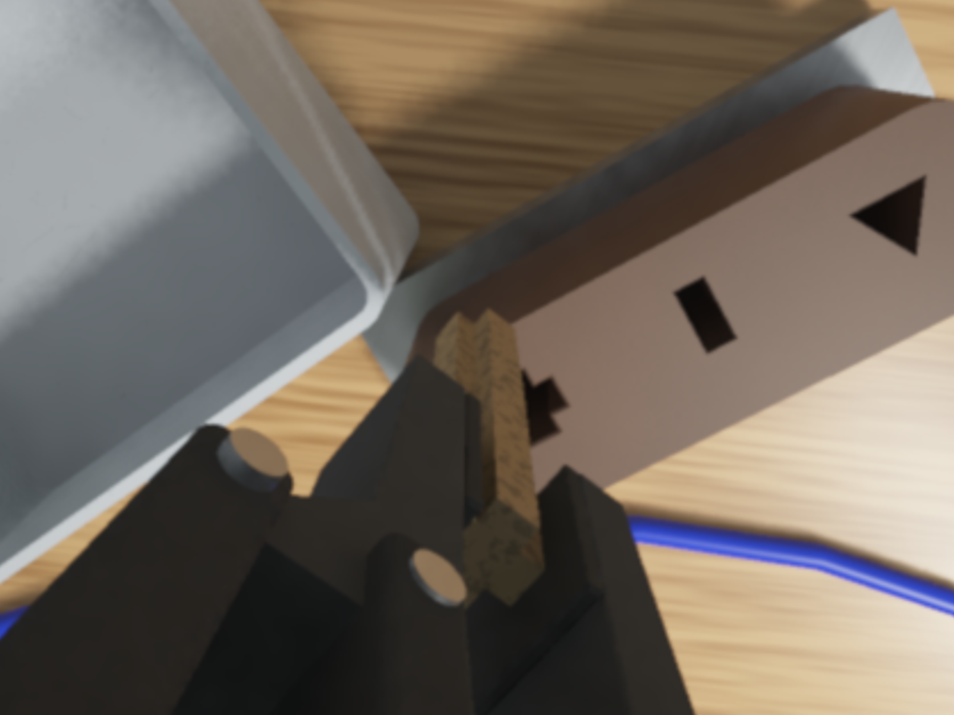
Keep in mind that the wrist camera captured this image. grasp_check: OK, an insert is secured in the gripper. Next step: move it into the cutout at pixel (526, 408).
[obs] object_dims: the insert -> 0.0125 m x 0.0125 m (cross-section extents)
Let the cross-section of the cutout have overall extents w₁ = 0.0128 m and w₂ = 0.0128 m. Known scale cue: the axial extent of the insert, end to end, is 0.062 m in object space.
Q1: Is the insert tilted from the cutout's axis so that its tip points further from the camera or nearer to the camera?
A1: nearer
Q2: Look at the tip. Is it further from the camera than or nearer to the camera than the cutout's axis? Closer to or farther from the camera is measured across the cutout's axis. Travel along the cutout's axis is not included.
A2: nearer
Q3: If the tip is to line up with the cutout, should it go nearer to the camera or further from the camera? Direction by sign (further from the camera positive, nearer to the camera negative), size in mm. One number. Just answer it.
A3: 13.3
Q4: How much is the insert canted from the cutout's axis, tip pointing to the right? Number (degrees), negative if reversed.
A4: -2.9
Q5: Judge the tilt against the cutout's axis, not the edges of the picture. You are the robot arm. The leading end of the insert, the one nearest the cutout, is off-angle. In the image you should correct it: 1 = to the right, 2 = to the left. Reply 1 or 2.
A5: 1
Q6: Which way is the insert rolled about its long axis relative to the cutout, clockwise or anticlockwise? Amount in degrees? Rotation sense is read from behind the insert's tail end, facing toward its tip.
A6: anticlockwise, 21.4 degrees
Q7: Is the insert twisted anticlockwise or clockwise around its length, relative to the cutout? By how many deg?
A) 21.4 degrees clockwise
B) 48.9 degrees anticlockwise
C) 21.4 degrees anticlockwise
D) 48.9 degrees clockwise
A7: C
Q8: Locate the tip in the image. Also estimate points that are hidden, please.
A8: [477, 347]
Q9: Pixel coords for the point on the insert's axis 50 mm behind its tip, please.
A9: [479, 497]
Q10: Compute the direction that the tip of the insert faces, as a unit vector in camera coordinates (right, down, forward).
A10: [0.00, -0.31, 0.95]
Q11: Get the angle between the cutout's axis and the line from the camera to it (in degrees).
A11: 20.7 degrees
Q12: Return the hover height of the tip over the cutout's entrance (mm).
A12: 8.9 mm
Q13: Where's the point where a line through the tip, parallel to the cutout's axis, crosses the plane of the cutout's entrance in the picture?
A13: [479, 331]
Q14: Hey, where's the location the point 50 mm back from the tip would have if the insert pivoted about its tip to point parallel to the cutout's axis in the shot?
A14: [458, 478]
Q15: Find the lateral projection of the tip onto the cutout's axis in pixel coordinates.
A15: [526, 427]
